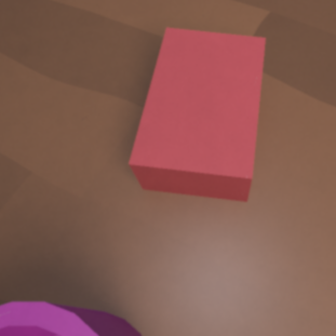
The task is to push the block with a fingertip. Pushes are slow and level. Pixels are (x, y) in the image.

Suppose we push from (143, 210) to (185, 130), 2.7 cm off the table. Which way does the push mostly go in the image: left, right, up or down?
up

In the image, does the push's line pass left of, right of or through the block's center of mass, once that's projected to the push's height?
Through it

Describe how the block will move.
It slides along with almost no turn.
